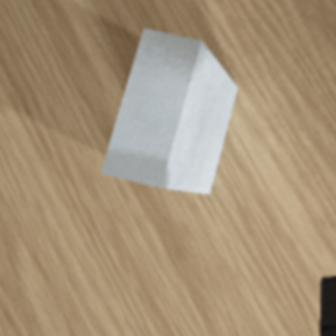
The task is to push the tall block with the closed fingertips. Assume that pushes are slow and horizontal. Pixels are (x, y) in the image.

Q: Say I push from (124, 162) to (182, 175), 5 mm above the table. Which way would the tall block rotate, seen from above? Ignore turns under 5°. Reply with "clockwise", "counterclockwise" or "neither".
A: counterclockwise
